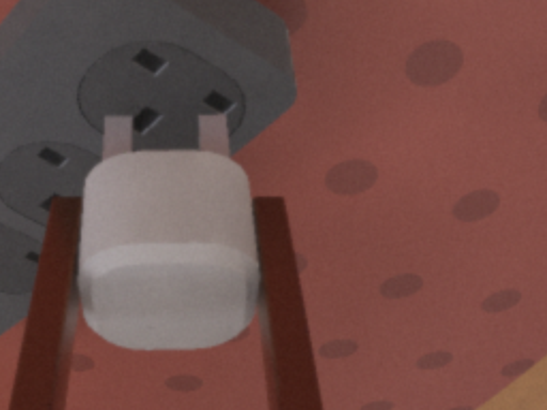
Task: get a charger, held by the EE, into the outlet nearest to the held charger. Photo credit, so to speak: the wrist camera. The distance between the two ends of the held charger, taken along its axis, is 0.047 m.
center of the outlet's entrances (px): (161, 104)
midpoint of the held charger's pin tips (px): (165, 147)
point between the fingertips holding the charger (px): (168, 222)
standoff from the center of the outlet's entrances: 13 mm
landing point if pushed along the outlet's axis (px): (167, 111)
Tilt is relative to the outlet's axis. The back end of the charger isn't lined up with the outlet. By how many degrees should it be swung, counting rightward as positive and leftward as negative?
-2.3°
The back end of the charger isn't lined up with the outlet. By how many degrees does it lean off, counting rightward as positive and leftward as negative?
+2.3°
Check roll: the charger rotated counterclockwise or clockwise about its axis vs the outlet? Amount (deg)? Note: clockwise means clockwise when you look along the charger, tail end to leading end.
38.2 degrees counterclockwise
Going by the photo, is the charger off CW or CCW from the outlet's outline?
It's off 38.2° CCW.
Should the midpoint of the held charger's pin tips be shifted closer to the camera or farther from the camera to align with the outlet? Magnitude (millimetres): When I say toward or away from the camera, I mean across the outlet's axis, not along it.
2 mm closer
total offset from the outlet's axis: 3 mm
